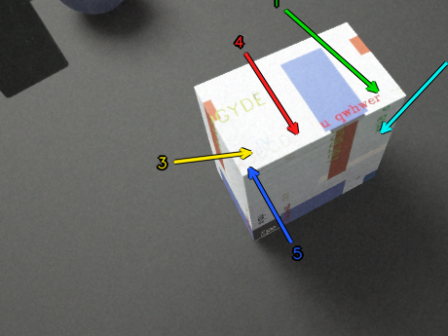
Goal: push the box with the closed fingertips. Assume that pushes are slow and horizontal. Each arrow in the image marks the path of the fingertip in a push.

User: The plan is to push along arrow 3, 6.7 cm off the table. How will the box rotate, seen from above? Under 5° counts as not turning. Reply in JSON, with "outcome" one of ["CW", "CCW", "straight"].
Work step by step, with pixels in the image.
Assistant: The push goes from (175, 161) to (249, 152).
In the image, it goes mostly right.
The center of mass is at (297, 138). Projected to the push's height, it's at (299, 108).
The push's line passes below the center of mass.
Pushing right, below the center of mass, turns it counterclockwise.
Answer: {"outcome": "CCW"}
